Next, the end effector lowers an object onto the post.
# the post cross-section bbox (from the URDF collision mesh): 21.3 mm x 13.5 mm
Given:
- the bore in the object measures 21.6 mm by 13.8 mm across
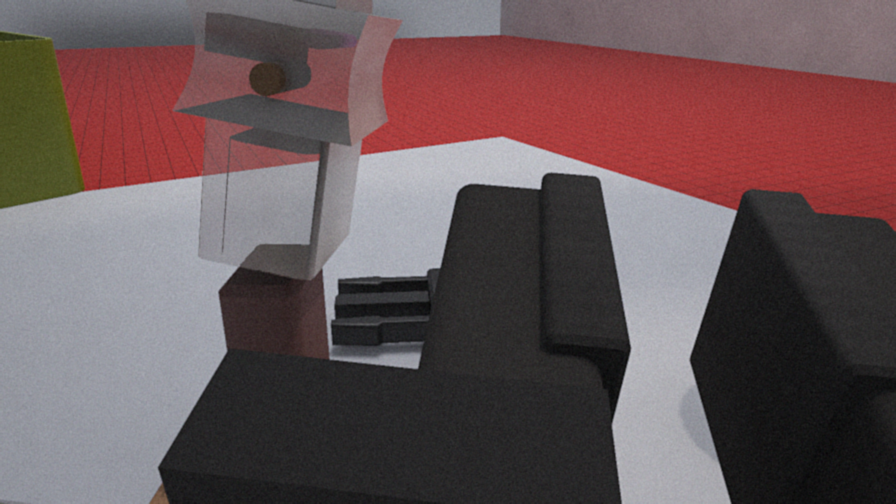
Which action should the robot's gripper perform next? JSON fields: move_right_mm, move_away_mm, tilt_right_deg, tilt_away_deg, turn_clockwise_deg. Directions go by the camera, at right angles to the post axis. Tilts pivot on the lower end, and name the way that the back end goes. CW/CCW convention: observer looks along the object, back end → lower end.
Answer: {"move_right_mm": -1.8, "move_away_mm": 0.5, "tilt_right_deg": -11, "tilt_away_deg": 0, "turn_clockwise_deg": -3}
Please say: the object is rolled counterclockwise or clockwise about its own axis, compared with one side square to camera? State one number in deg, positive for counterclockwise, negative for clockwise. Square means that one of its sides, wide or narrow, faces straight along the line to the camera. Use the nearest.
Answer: -17
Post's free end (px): [272, 262]
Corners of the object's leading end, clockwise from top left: [194, 258], [256, 214], [350, 233], [311, 282]
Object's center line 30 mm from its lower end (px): [299, 66]
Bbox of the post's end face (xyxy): [224, 243, 313, 285]
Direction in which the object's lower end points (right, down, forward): [-0.18, 0.92, 0.34]
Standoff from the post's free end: 3.4 mm
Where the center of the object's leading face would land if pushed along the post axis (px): [282, 262]
